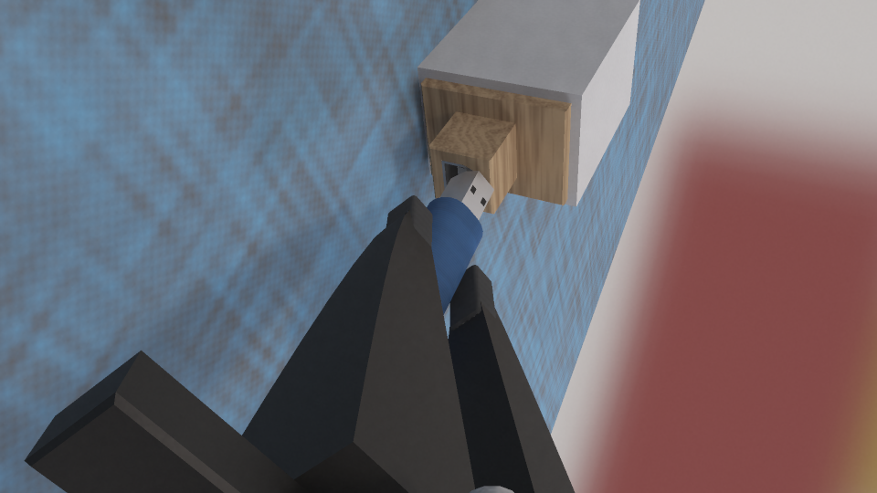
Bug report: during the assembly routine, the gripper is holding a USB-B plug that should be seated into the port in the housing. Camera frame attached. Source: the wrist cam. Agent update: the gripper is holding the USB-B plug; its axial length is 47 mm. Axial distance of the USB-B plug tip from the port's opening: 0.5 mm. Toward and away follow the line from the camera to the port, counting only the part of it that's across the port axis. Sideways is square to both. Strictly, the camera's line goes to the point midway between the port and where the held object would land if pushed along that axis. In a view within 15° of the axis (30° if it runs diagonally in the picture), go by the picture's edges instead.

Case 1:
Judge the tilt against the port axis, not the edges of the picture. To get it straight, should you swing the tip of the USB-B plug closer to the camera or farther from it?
closer
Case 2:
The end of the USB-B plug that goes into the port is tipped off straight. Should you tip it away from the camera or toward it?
toward
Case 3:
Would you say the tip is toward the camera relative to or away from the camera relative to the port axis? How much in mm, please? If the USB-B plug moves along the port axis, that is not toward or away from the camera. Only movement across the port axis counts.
toward, 1.9 mm
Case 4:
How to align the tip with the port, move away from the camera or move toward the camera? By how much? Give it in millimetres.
away, 1.9 mm
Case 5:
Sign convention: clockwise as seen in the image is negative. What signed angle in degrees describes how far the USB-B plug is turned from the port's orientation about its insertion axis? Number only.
37
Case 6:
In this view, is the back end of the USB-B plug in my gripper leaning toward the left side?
No
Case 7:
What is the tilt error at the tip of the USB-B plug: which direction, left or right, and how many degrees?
Left, 4°
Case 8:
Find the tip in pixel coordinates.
(474, 185)
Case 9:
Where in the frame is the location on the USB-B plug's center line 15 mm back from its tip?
(450, 229)
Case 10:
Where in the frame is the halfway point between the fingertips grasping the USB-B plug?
(441, 249)
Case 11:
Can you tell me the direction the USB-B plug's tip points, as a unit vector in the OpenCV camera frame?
[0.36, -0.66, 0.66]
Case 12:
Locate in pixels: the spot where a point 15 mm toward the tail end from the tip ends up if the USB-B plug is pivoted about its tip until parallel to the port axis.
(445, 228)
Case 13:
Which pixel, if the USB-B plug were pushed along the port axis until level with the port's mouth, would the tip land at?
(475, 183)
